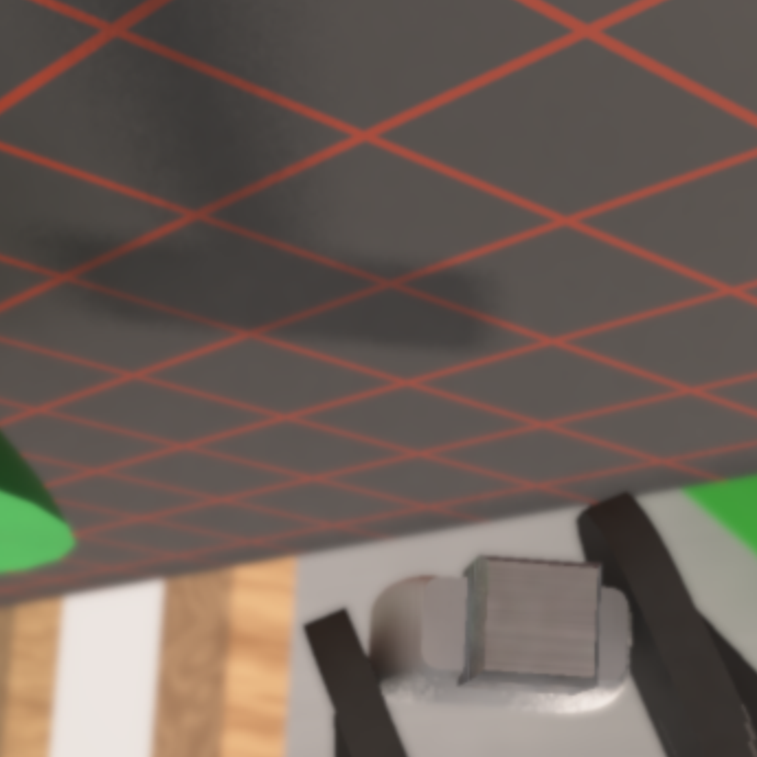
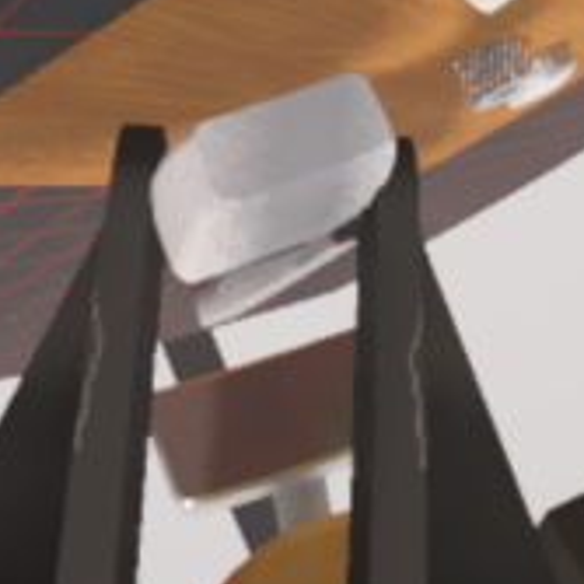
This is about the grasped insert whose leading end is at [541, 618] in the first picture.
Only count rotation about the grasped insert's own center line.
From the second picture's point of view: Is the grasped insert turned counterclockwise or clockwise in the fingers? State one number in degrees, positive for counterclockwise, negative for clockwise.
26
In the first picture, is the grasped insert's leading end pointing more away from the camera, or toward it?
toward
